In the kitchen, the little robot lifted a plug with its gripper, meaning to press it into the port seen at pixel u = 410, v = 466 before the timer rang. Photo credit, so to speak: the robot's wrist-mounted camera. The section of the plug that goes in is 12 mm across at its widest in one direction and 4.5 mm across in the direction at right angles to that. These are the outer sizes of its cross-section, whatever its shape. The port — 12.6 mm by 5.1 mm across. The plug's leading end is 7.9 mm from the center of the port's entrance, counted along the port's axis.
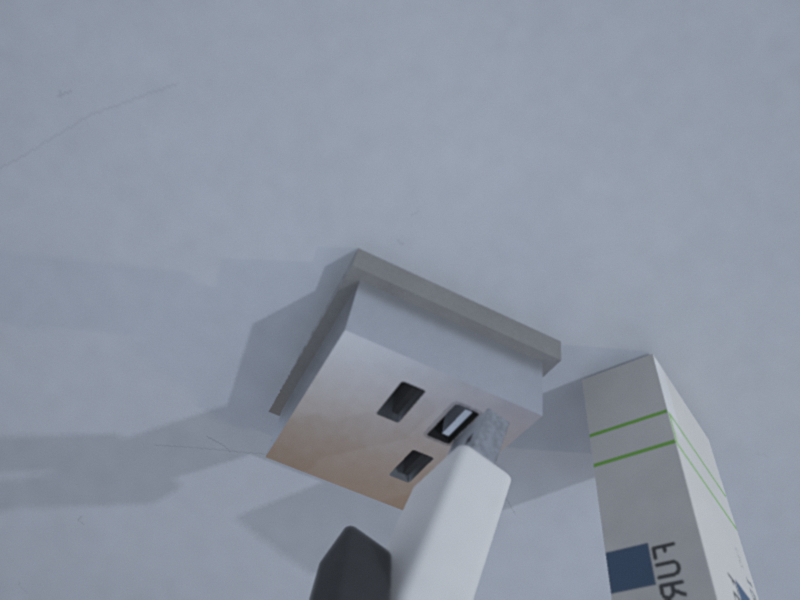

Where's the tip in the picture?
(480, 431)
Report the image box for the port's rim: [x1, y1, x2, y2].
[388, 449, 434, 483]
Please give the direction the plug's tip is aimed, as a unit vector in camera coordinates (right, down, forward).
[0.38, -0.53, 0.76]
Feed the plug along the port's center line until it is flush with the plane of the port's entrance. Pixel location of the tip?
(483, 396)
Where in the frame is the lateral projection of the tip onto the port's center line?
(405, 499)
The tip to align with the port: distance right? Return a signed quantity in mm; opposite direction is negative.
-12
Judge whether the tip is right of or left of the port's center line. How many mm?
right, 12 mm
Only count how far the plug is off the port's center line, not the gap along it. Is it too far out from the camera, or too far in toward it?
Too far in toward the camera, 27 mm.
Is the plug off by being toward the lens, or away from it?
Toward the lens, 27 mm.
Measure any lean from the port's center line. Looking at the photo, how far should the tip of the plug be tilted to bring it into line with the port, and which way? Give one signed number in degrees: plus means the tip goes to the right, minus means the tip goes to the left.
-13°
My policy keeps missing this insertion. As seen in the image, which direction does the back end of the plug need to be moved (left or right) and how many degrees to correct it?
Right, 13 degrees
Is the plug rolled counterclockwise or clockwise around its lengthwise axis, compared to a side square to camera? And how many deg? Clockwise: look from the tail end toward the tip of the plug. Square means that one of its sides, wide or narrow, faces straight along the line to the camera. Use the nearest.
clockwise, 18 deg
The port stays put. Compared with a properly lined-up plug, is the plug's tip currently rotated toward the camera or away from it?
The tip is rotated 8° away from the camera.
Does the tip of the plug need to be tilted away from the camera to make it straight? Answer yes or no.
no
